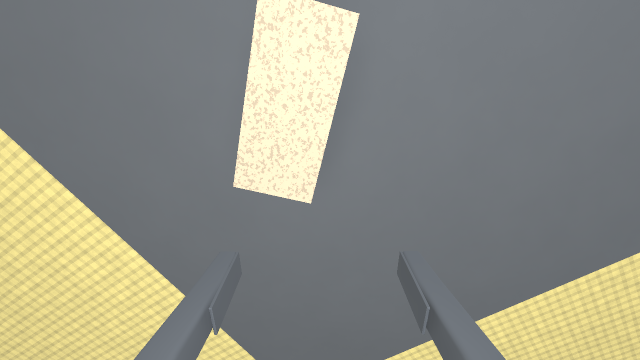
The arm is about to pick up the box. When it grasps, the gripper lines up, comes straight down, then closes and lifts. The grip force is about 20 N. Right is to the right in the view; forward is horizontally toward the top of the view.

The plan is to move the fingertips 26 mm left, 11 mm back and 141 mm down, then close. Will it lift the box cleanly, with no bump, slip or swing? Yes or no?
No

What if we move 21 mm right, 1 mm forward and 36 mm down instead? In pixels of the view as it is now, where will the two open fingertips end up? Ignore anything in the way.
[295, 219] and [415, 219]

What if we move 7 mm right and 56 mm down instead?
[276, 205] and [383, 204]

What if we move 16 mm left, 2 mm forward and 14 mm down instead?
[215, 240] and [356, 239]

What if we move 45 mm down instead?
[262, 213] and [376, 213]
